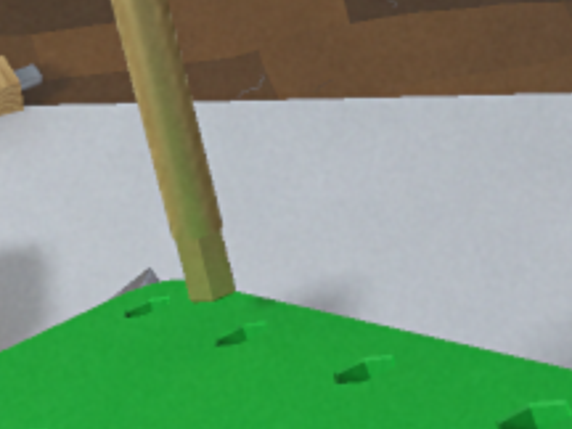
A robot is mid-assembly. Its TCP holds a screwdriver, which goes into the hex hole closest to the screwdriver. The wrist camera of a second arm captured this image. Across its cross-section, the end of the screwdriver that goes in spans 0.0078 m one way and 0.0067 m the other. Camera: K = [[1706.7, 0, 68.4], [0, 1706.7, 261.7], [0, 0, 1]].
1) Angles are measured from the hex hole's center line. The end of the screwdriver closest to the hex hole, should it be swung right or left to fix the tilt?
It should be swung right.
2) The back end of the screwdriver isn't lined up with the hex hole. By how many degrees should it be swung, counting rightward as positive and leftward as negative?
-6°
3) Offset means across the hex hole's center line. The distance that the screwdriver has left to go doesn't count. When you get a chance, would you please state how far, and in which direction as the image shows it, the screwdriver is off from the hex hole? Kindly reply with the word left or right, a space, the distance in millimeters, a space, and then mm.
left 1.7 mm
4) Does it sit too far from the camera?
Yes.
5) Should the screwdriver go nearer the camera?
Yes
